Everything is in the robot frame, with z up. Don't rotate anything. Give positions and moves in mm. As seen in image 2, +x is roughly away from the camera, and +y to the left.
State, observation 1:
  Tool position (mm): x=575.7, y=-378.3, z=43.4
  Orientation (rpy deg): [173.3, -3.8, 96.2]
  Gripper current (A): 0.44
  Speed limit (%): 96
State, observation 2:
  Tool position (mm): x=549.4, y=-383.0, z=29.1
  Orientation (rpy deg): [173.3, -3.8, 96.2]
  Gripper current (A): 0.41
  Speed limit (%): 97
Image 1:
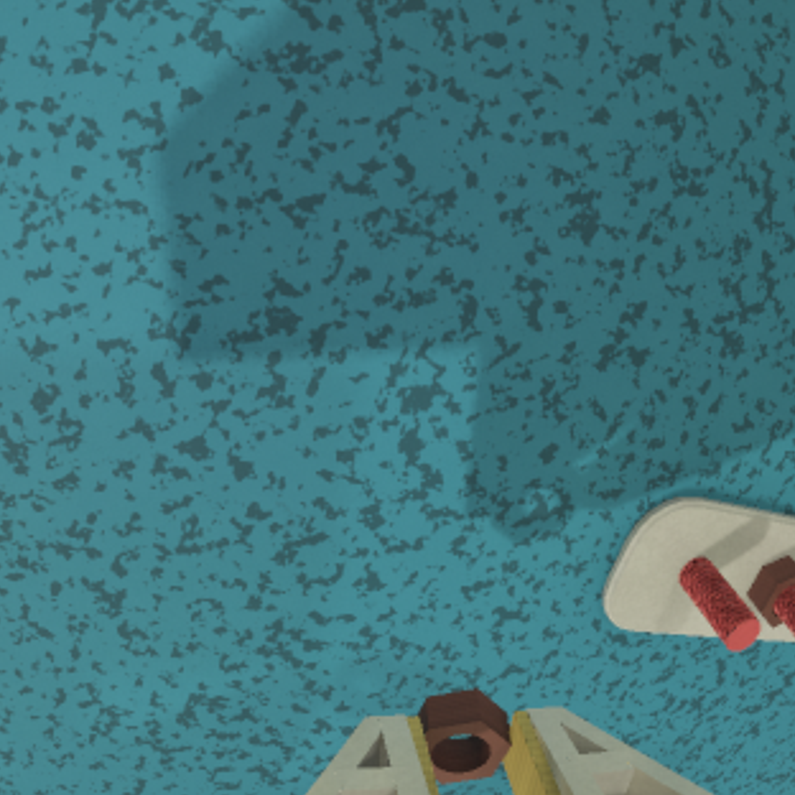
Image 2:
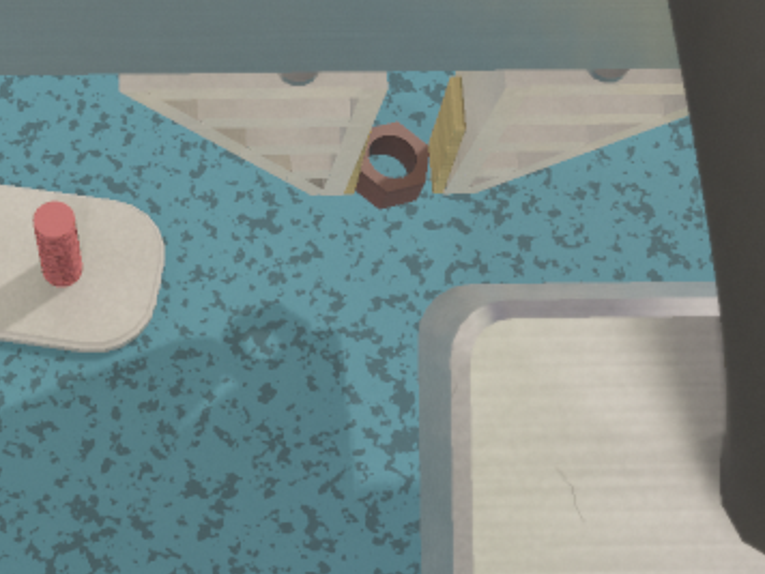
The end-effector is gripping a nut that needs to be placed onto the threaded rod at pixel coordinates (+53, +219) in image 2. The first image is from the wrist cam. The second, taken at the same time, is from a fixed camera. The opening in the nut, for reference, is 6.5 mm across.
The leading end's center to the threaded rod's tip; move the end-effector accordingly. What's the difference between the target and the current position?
x=-5.3, y=44.4, z=-7.4
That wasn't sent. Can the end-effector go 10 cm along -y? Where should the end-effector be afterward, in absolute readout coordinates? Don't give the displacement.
x=549.4, y=-483.0, z=29.1
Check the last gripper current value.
0.41 A
